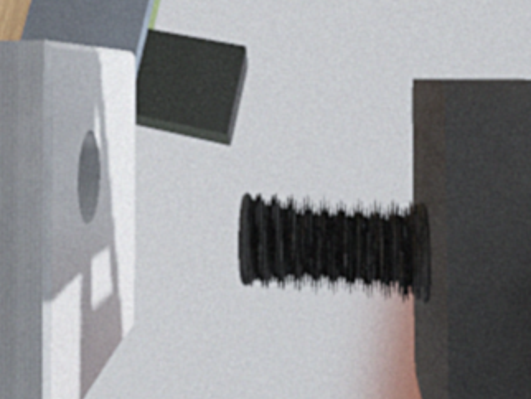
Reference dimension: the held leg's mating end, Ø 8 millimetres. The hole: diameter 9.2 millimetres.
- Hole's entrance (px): (89, 176)
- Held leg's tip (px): (242, 238)
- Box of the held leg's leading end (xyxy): [237, 192, 247, 285]
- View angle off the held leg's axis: 84°
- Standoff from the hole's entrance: 15.1 mm
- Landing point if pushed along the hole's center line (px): (68, 226)
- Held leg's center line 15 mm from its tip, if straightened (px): (443, 252)

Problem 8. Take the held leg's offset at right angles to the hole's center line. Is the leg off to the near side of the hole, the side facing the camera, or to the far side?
near

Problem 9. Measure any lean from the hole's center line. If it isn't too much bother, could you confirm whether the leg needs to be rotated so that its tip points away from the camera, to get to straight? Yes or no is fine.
No

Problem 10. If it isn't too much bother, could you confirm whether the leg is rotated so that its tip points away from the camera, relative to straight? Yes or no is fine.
Yes
